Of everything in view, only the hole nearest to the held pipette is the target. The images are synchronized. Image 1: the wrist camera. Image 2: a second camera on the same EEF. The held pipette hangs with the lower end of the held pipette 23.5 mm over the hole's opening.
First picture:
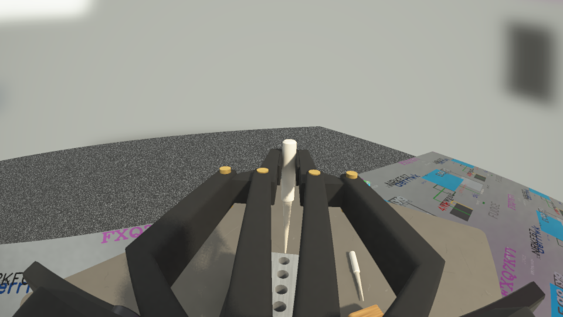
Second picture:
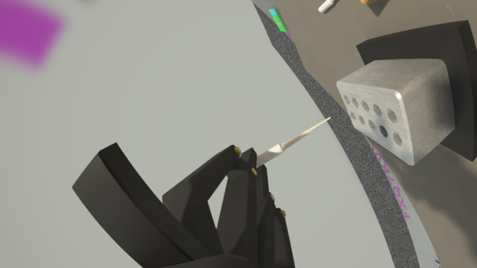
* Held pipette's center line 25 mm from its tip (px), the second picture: (302, 135)
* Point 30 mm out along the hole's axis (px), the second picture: (322, 121)
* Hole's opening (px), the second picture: (355, 102)
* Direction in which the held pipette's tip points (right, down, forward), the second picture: [0.82, -0.52, -0.24]
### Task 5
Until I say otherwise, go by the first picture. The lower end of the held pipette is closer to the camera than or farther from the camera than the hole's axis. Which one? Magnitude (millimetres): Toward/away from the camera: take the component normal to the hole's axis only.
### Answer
0.8 mm closer
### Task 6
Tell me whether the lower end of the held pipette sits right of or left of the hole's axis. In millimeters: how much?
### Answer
0.1 mm right
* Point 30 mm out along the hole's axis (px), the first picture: (285, 245)
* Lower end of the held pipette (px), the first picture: (285, 252)
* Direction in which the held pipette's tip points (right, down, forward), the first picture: [-0.03, 0.95, 0.31]
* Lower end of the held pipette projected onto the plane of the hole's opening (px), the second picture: (355, 102)
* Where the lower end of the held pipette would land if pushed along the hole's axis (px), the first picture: (282, 275)
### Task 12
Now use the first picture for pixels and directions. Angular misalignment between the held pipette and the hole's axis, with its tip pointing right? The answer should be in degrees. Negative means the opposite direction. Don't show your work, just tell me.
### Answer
3
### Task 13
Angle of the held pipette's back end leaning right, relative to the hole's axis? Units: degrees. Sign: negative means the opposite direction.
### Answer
-3
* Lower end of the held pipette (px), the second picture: (330, 117)
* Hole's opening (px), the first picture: (282, 274)
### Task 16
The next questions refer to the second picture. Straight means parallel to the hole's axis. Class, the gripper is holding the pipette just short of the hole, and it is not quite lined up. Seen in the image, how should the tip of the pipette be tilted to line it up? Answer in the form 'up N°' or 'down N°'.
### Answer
down 3°
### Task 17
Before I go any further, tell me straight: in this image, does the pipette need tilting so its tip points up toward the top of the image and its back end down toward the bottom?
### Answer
No
